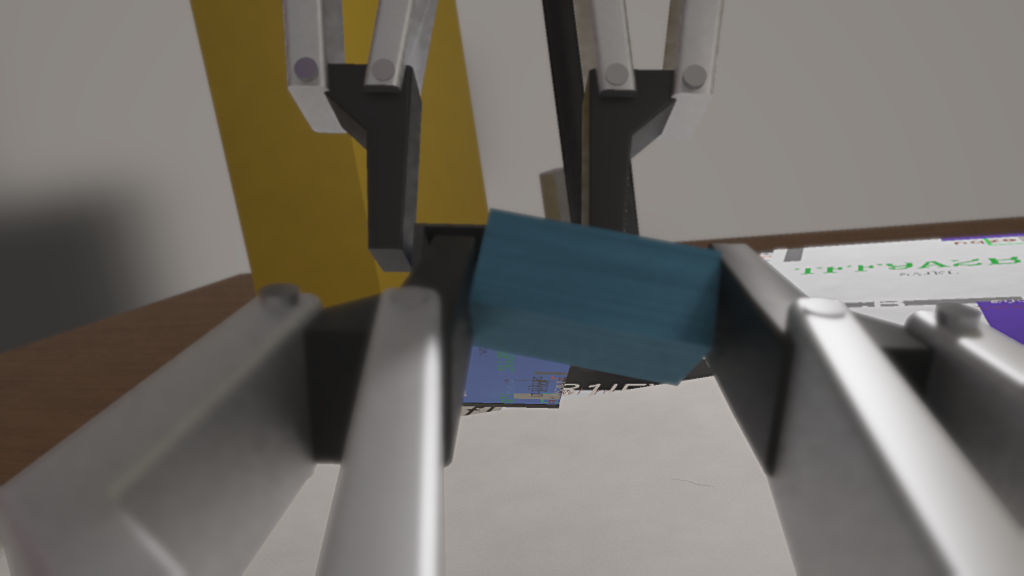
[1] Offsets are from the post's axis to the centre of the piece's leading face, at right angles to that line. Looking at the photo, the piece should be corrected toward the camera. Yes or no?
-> No
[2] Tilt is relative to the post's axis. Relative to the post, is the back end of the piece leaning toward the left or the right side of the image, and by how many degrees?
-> Toward the right side, 1.8 degrees
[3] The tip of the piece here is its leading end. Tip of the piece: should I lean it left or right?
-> Right.
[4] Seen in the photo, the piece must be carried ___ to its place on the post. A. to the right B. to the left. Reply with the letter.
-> B
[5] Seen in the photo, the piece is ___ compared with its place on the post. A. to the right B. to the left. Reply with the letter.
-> A
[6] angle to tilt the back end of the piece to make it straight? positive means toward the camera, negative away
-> +1.9°
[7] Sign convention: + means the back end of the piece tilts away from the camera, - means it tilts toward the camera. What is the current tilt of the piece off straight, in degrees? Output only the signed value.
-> +1.9
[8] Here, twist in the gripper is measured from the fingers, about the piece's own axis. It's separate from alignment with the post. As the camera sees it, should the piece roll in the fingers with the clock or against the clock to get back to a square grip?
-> against the clock
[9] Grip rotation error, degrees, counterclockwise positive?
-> -9.1°
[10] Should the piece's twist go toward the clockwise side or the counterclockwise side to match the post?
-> counterclockwise
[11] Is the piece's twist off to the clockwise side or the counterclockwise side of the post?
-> clockwise
